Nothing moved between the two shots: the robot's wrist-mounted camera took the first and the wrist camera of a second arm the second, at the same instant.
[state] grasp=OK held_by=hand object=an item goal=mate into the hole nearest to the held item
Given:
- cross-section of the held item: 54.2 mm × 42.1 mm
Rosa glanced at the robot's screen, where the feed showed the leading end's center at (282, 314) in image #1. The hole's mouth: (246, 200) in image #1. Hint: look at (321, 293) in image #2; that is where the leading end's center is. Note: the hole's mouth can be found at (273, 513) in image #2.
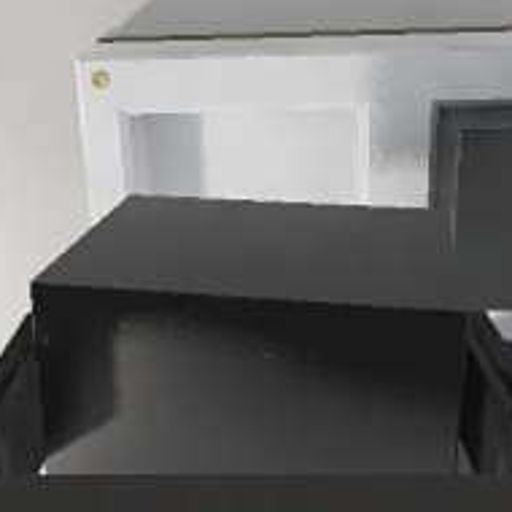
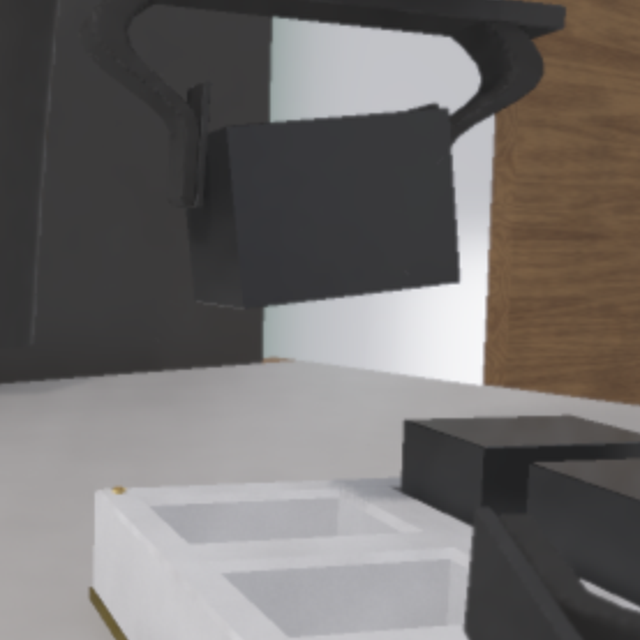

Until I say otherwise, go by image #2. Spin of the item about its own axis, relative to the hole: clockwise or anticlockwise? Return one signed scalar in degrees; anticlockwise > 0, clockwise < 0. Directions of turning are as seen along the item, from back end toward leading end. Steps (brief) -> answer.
Across its leading end, its midline runs from (217, 305) to (420, 281)
Matched to the hole, that would run from (218, 305) to (419, 281)
So it's rolled about 2° clockwise
=> -2
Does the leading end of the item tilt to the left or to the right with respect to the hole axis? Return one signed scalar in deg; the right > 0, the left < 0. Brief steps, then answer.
Leading end at (321, 293)
30 mm back along its center line: (310, 172)
If it were straight, that would be at (325, 171)
The difference has a component of 14.5 px to the left
At about 4.09 px/mm, that's 14.5 / 4.09 = 3.5 mm
Its back end leans asin(3.5 / 30) = 7° that way, so its leading end points to the right
=> 7
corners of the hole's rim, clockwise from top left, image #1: (126, 115), (360, 110), (359, 280), (140, 283)
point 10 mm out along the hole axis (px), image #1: (243, 213)
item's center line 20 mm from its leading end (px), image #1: (265, 368)
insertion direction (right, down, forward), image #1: [0.04, -0.31, 0.95]
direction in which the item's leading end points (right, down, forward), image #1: [0.16, -0.28, 0.95]
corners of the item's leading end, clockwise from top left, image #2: (194, 302), (385, 279), (461, 283), (243, 309)
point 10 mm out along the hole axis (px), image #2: (274, 475)
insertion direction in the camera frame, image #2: [-0.02, 0.99, 0.11]
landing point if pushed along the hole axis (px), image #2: (313, 514)
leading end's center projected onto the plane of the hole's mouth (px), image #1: (285, 212)
